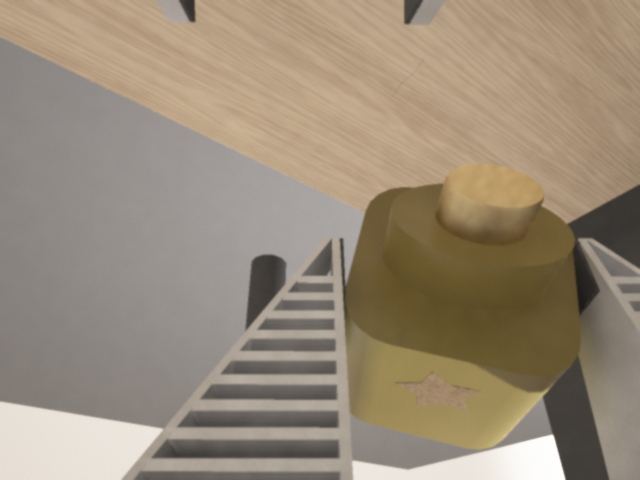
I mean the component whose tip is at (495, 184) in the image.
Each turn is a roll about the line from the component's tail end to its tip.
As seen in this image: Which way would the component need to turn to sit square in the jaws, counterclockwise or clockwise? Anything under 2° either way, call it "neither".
counterclockwise
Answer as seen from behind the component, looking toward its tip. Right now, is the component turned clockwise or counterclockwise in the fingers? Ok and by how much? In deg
counterclockwise, 14.3°
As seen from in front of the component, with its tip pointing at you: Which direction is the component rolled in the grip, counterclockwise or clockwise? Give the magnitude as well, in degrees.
clockwise, 14.3°
